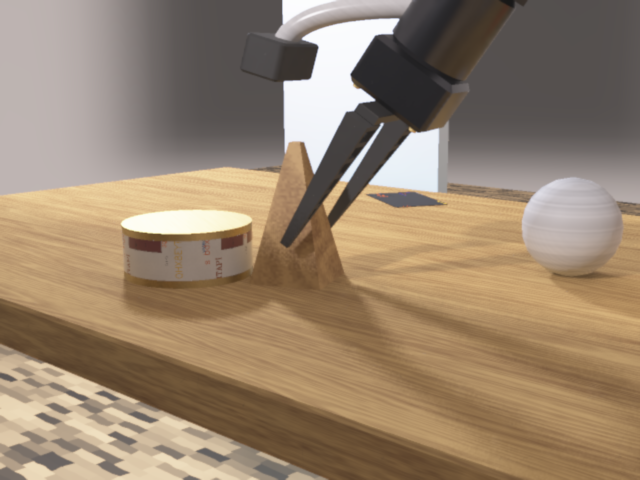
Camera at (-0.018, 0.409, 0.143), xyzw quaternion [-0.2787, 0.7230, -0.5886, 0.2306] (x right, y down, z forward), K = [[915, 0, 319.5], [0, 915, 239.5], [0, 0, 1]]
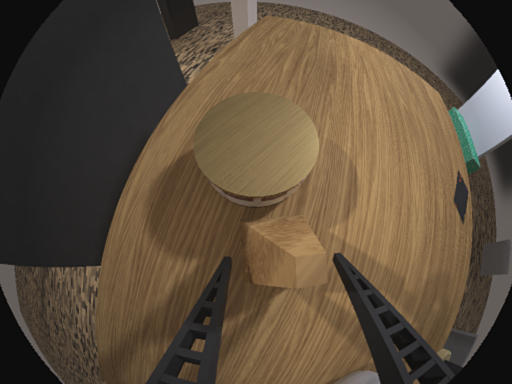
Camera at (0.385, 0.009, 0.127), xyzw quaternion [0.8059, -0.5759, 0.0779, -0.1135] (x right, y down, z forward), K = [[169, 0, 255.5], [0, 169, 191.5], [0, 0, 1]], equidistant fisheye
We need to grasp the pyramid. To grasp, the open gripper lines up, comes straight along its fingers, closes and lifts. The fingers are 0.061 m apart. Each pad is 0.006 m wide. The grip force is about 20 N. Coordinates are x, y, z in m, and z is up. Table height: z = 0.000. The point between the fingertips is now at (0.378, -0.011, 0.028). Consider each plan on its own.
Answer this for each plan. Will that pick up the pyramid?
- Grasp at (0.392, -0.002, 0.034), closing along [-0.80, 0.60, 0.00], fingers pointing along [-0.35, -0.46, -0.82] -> No
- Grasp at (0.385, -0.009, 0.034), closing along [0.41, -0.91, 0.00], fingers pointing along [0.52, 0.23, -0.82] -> Yes
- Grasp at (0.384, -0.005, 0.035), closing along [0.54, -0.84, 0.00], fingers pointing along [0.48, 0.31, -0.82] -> Yes
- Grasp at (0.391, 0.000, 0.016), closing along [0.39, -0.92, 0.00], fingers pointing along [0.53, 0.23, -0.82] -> Yes
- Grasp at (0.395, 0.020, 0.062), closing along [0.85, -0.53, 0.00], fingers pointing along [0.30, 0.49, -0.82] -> No
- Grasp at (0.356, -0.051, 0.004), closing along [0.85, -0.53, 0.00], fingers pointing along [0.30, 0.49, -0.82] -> No
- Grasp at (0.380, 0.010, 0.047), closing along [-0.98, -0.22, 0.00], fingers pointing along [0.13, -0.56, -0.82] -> No
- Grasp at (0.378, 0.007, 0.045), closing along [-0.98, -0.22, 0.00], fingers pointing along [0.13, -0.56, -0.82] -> No
